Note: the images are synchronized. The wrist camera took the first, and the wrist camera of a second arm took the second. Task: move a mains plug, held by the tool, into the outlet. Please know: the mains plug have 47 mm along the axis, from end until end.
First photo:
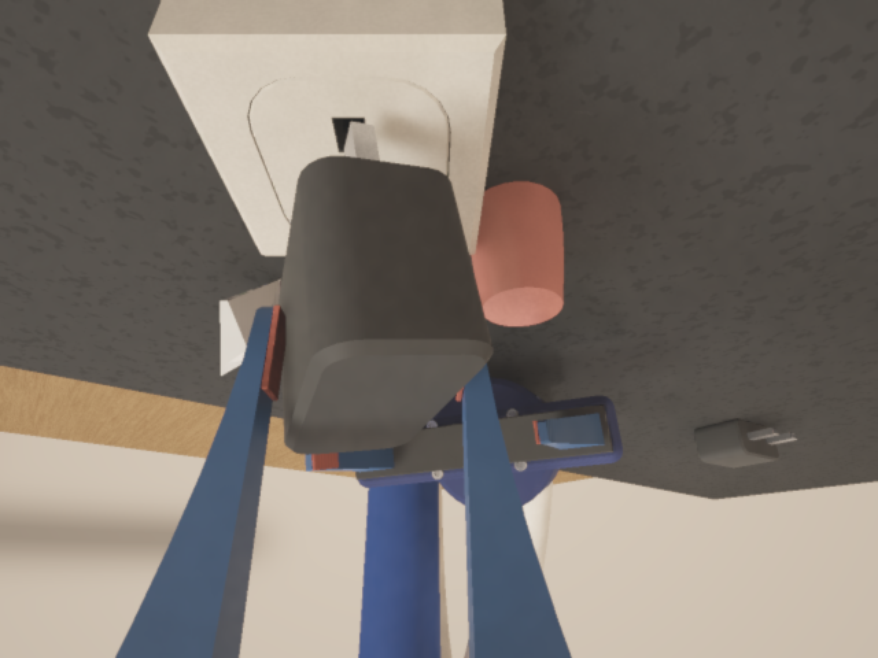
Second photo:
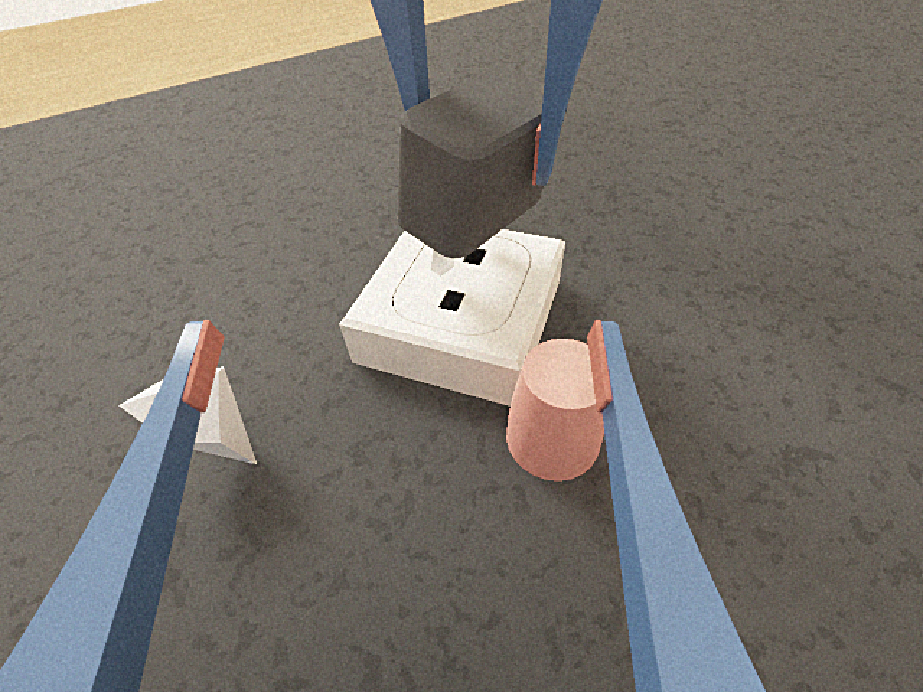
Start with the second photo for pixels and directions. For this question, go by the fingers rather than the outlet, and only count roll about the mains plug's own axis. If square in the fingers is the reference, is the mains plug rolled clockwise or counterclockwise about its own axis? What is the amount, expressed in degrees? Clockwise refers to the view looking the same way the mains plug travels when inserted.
clockwise, 19 degrees
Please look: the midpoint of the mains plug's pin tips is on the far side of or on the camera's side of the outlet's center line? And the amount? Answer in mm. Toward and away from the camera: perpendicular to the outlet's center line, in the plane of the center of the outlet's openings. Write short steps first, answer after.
The second photo: leading end at (464,252), outlet at (464,277)
The first photo: leading end at (346,180), outlet at (358,177)
Let g be the gap along the axis, d the offset away from the second photo's camera, and s the offset to the right in the second photo
s ≈ 0.5 mm
In the second photo it looks 7.7 mm out along the axis: 0.75 g + 0.67 d = 7.7
In the first photo it looks 0.9 mm out along the axis: 0.73 g - 0.58 d - 0.36 s = 0.9
Solving: g = 5.6 mm, d = 5.2 mm
Answer: far side, 5.2 mm
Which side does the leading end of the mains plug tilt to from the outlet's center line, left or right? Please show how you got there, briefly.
Leading end at (464,252)
30 mm back along its center line: (479,168)
If it were straight, that would be at (461,164)
The difference has a component of 17.6 px right
At about 3.71 px/mm, that's 17.6 / 3.71 = 4.7 mm
Its tail end leans asin(4.7 / 30) = 9° that way, so its leading end points left
Answer: left
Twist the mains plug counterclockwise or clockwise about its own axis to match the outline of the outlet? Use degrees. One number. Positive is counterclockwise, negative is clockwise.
+19
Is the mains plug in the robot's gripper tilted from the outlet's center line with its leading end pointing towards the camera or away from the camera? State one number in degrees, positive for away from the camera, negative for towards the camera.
+3
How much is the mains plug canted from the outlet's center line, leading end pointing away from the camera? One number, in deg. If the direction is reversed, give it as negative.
+3
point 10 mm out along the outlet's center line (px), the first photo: (355,215)
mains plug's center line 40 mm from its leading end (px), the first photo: (370,369)
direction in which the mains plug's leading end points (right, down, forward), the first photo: [-0.17, -0.88, 0.44]
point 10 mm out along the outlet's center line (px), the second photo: (462,252)
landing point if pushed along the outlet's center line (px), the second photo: (465,266)
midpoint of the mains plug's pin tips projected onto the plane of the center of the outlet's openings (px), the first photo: (348,159)
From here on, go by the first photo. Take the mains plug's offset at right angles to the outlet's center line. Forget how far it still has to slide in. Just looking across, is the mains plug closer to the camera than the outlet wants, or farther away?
closer
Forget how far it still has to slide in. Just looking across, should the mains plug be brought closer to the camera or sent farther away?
farther away
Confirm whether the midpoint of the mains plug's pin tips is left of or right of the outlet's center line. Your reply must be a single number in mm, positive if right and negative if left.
-2.4
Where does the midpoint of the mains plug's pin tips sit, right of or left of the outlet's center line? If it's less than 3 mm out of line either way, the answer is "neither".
neither
